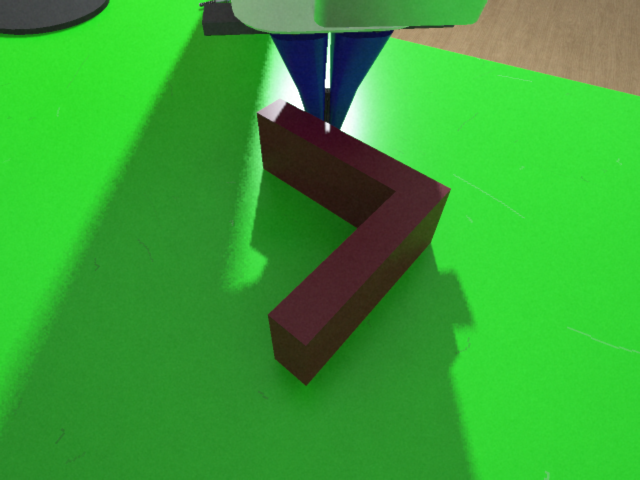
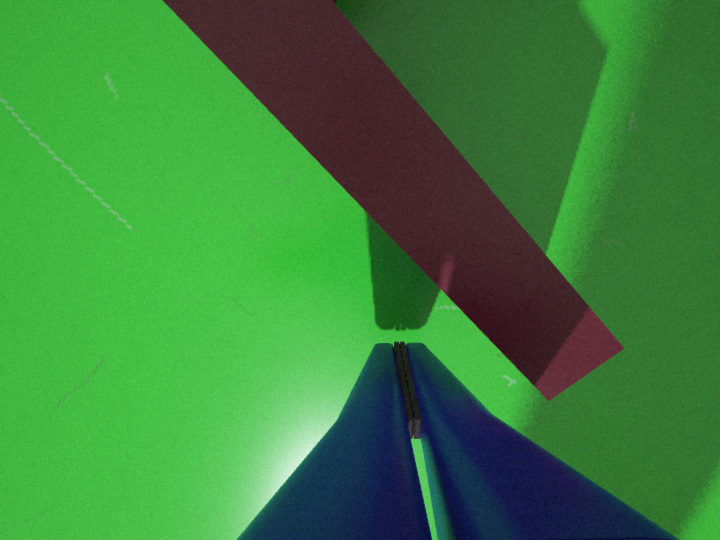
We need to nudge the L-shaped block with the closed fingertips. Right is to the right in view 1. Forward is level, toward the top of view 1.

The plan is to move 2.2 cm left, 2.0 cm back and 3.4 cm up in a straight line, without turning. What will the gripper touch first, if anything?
The L-shaped block
